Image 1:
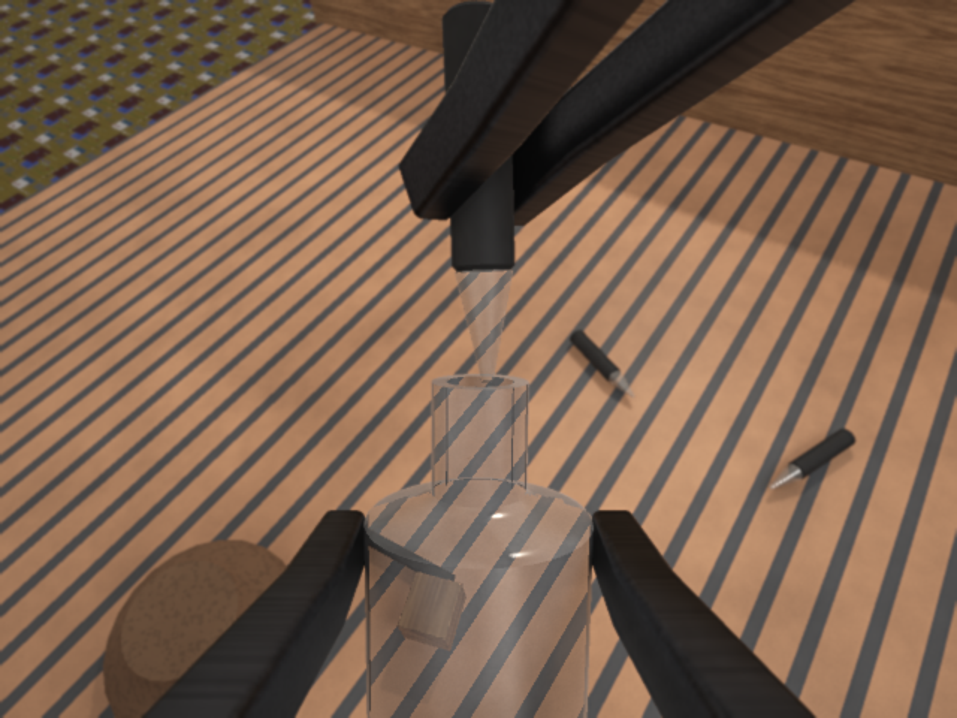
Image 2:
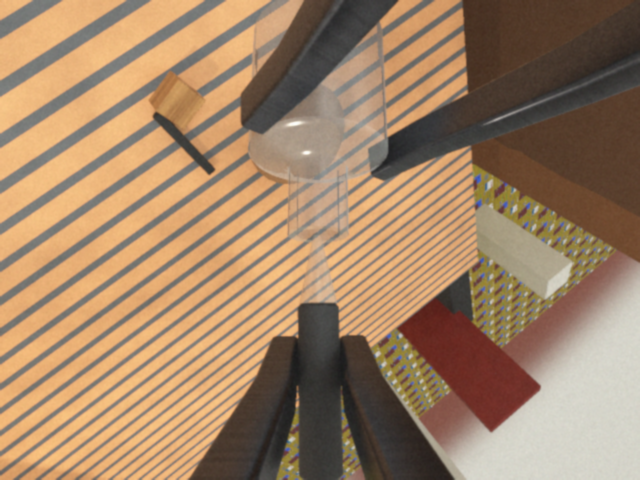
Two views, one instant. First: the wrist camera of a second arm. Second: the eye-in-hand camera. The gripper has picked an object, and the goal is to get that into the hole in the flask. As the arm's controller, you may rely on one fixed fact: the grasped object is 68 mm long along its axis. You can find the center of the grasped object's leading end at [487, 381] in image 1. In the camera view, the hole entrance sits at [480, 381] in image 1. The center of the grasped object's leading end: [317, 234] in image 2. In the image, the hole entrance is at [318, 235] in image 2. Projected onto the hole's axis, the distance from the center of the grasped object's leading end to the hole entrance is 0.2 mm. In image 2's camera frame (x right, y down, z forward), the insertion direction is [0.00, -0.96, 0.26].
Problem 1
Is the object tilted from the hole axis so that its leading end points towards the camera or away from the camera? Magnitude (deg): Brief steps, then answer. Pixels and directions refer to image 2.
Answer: If it were straight, the object would be seen about 74° from end-on
It's seen about 77° from end-on
Its rear end leans 77 - 74 = 3° away from the camera, so its leading end points towards the camera
So: towards, 3 degrees
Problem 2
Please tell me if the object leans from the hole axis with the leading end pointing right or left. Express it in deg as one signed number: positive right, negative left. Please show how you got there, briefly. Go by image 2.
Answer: Leading end at [317, 234]
50 mm back along its center line: [319, 406]
If it were straight, that would be at [316, 407]
The difference has a component of 3.2 px right
At about 3.58 px/mm, that's 3.2 / 3.58 = 0.9 mm
Its rear end leans asin(0.9 / 50) = 1° that way, so its leading end points left
So: -1
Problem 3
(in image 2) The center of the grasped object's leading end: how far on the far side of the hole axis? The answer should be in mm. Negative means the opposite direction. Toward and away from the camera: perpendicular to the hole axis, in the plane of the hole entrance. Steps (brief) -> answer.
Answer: Image 2: leading end at [317, 234], hole at [318, 235]
Image 1: leading end at [487, 381], hole at [480, 381]
Let g be the gap along the axis, d the offset away from image 2's camera, and s the offset to the right in image 2
s ≈ -0.3 mm
In image 2 it looks -0.3 mm out along the axis: 0.96 g + 0.28 d = -0.3
In image 1 it looks 1.4 mm across the axis (right is positive): -0.65 d - 0.76 s = 1.4
Solving: g = 0.2 mm, d = -1.8 mm
So: -1.8
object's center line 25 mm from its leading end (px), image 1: [483, 251]
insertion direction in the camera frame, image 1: [-0.01, 0.99, 0.13]
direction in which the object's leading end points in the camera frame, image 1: [0.04, 0.99, 0.10]
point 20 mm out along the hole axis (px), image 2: [318, 299]
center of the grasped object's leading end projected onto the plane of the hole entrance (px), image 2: [317, 233]
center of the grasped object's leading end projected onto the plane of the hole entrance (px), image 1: [487, 382]
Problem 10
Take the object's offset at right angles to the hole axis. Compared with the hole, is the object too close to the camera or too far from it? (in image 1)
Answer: Too close
